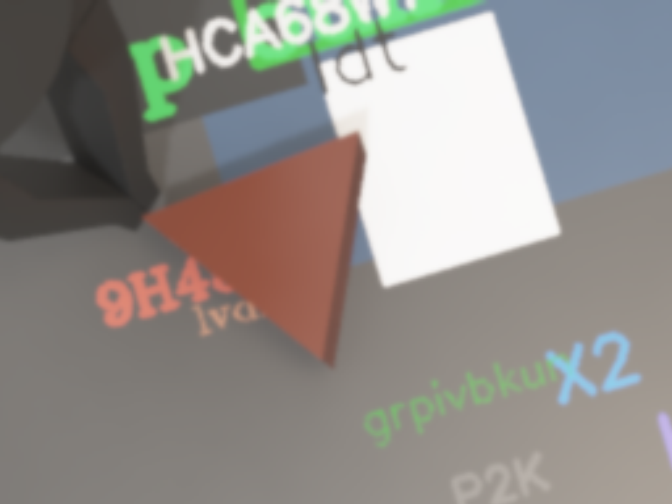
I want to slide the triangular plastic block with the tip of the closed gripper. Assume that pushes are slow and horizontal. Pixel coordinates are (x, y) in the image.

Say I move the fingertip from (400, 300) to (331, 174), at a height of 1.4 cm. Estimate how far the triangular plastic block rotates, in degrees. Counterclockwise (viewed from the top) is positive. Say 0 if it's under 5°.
25
